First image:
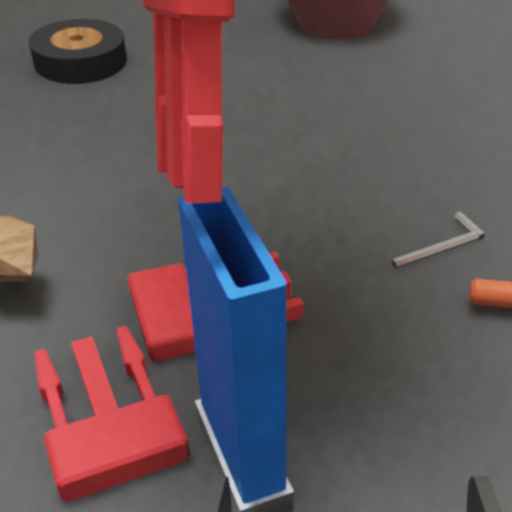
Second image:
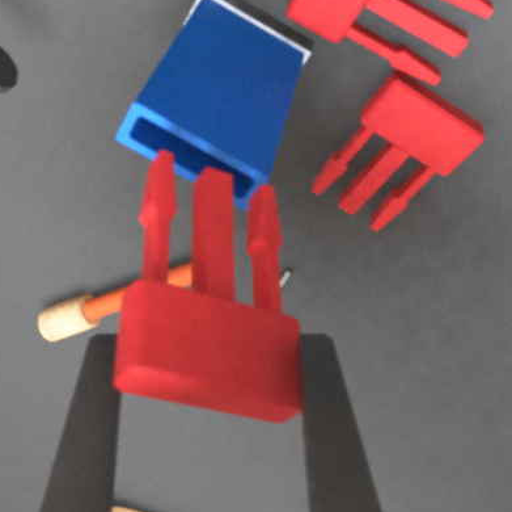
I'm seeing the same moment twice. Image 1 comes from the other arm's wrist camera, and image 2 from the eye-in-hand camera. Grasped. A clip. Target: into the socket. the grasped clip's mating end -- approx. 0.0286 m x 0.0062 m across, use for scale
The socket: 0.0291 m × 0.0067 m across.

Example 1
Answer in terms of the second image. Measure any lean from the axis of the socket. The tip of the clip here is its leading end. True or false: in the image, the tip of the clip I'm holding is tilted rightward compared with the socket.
False
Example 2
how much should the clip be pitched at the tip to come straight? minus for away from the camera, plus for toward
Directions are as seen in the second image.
-12°
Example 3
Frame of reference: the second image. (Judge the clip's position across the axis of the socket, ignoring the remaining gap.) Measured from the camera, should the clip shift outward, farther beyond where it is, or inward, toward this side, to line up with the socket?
Outward
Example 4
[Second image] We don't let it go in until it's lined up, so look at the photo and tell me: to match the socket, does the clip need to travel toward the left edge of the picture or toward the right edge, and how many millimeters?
Toward the left edge, 5.6 mm
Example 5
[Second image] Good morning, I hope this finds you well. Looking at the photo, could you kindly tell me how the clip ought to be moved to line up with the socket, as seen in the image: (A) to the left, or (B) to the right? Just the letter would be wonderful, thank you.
A
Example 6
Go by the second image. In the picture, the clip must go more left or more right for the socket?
More left
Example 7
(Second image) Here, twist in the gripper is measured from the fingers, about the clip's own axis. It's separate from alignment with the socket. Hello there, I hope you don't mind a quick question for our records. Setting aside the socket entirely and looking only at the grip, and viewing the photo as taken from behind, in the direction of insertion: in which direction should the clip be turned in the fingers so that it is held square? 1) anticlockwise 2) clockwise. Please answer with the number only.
1
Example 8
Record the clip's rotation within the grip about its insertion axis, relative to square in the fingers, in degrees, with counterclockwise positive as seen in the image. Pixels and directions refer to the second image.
-27°
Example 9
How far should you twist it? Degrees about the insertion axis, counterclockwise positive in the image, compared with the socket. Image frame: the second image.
+2
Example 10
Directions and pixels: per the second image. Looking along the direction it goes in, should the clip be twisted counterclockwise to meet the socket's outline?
Yes.
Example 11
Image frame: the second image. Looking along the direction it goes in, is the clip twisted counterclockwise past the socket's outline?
No.
